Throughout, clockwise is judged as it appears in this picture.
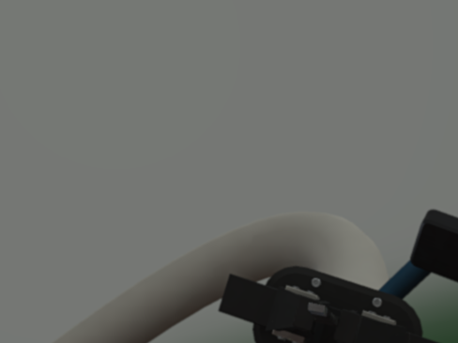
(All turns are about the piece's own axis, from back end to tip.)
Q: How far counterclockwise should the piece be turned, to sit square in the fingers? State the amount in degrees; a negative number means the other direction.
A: -8
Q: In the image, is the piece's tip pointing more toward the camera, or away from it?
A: toward
